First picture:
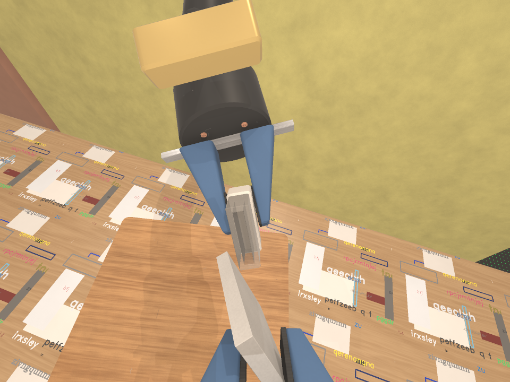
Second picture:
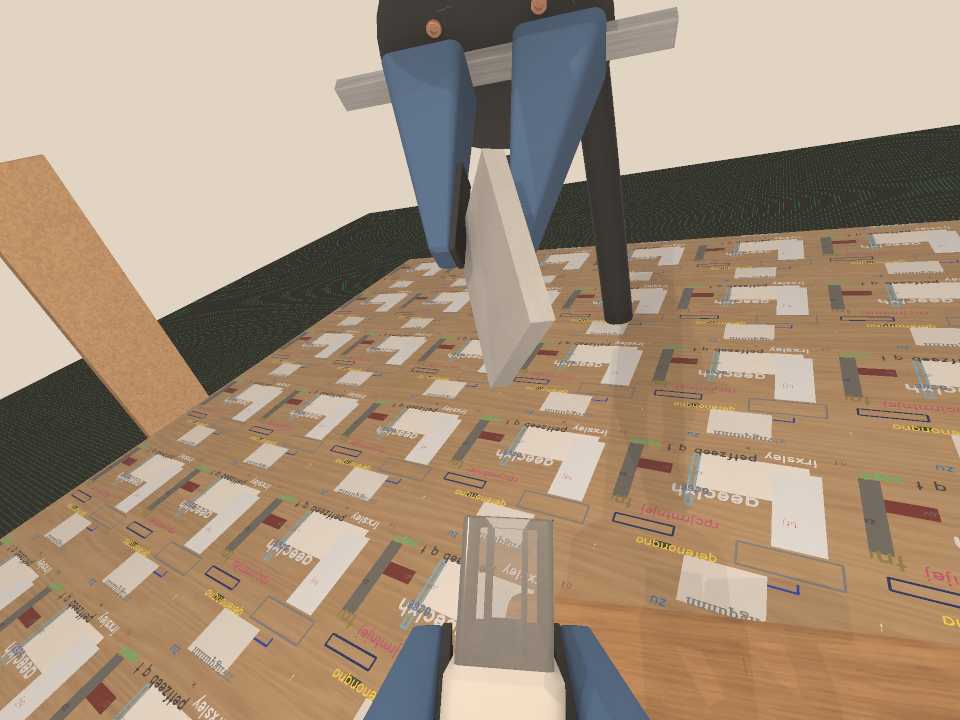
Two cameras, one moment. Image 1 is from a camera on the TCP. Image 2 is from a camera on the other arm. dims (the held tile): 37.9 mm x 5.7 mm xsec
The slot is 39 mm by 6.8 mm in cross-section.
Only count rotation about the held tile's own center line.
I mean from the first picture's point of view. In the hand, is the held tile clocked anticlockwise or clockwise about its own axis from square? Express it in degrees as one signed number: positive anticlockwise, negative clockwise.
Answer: 25.8

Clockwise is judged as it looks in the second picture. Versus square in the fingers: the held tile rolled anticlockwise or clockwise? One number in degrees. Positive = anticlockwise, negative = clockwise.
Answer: -25.8
